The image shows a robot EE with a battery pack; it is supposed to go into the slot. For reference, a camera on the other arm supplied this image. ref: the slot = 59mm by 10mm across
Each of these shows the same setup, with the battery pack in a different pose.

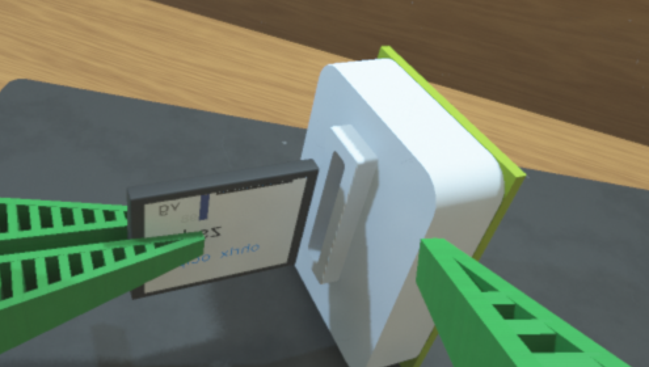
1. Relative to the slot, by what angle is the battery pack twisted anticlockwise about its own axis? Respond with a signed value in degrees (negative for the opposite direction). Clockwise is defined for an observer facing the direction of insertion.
0.0
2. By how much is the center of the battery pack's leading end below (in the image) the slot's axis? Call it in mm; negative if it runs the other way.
0
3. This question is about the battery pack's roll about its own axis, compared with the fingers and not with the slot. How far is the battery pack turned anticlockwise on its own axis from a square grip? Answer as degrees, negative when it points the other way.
0.0
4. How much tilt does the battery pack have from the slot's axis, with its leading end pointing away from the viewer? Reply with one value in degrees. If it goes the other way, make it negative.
0.0
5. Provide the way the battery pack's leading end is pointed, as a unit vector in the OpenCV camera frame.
[0.94, -0.13, 0.32]

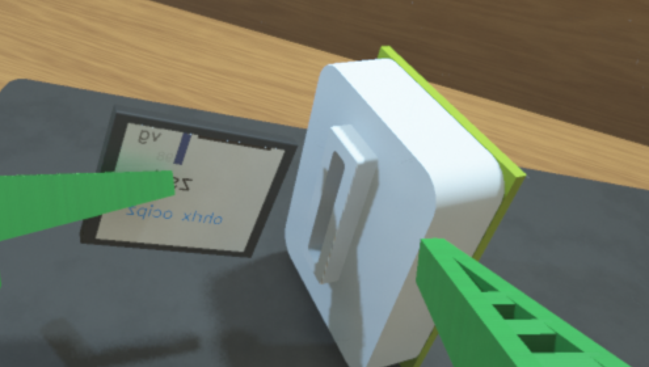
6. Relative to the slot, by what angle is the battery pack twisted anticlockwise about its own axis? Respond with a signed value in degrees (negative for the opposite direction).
9.7
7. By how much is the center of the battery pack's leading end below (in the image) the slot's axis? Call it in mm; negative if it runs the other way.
-8
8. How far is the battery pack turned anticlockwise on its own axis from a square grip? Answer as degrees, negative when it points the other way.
-30.2
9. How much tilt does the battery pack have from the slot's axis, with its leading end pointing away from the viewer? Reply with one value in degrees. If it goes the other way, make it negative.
8.4
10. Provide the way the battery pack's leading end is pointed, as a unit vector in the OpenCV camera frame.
[0.90, 0.15, 0.40]

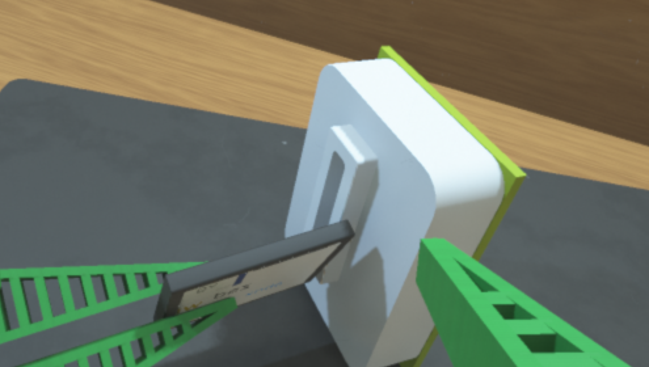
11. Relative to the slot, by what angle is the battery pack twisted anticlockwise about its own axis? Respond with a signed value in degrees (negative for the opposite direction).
-20.5
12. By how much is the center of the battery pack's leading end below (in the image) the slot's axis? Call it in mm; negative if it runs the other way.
17
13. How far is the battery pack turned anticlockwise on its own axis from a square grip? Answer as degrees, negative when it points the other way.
15.6
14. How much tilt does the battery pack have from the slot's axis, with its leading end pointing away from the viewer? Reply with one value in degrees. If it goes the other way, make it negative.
0.6
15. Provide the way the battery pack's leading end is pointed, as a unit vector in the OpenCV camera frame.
[0.91, -0.22, 0.34]

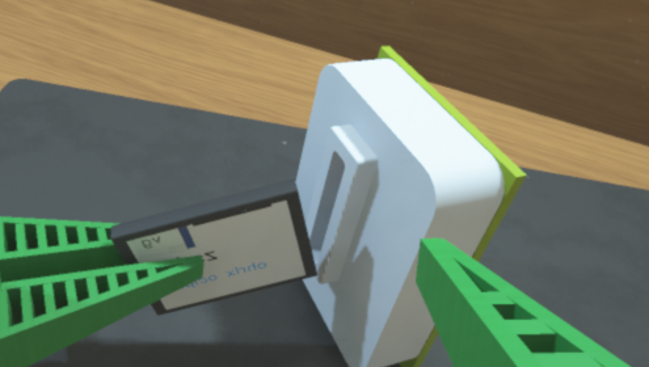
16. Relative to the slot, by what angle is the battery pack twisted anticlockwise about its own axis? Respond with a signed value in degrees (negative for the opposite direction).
0.0
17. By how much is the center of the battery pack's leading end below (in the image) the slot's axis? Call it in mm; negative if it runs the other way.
6
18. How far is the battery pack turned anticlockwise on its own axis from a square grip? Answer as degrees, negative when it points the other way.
2.0
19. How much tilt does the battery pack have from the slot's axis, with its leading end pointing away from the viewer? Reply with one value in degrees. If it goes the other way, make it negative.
-22.4
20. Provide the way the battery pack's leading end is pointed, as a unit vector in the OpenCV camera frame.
[0.97, -0.26, -0.06]

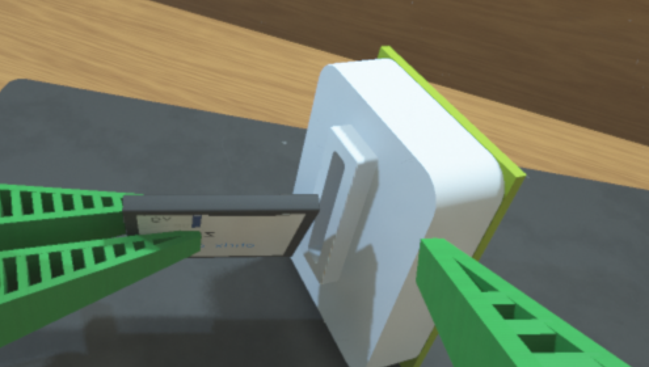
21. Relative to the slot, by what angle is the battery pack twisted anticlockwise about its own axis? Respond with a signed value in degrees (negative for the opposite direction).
-22.7
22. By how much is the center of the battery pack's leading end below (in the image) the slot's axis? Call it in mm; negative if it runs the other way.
6
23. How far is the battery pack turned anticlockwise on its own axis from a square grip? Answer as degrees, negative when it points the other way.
-22.5
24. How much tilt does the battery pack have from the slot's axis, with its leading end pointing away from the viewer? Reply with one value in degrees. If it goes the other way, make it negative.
-10.8
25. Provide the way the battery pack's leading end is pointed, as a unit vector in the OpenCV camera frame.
[0.99, 0.01, 0.11]

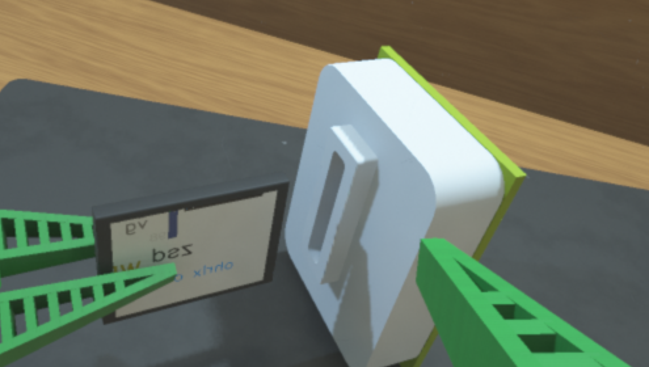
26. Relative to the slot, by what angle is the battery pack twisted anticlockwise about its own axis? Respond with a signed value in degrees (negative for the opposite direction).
3.2
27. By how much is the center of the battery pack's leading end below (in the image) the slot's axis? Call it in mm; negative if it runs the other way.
4
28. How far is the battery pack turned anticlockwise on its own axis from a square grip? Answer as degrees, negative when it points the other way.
24.8
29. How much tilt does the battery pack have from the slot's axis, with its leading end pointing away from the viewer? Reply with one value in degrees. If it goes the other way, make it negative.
1.4
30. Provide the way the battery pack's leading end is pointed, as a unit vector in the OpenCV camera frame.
[0.93, -0.15, 0.34]

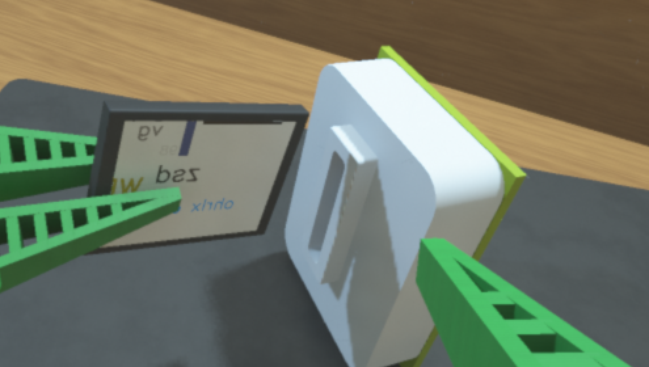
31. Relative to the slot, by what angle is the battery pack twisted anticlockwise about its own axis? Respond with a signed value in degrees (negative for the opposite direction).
4.2
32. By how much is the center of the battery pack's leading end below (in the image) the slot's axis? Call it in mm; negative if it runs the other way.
-18
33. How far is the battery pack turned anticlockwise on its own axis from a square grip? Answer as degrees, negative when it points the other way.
24.0
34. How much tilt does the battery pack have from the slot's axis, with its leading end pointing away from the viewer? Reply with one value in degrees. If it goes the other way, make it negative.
12.6
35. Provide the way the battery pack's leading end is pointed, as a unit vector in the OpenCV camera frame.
[0.86, -0.02, 0.51]

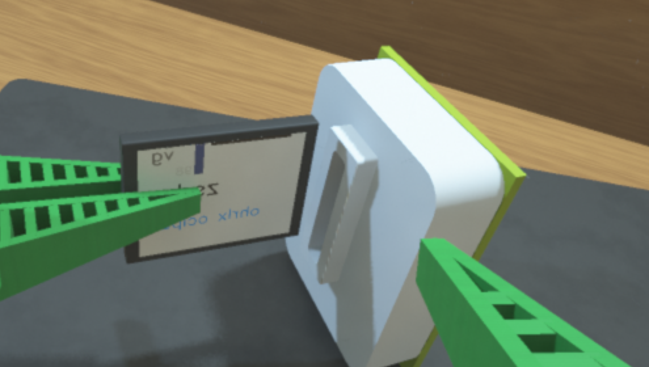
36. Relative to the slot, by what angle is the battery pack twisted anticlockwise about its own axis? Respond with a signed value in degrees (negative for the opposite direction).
5.0
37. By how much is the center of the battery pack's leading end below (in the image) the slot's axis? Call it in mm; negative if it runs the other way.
-14
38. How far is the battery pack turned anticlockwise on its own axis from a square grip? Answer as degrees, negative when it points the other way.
0.0
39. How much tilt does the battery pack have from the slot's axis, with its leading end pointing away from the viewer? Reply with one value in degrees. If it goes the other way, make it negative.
-1.3
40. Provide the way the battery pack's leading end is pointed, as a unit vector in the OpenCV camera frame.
[0.95, -0.11, 0.29]
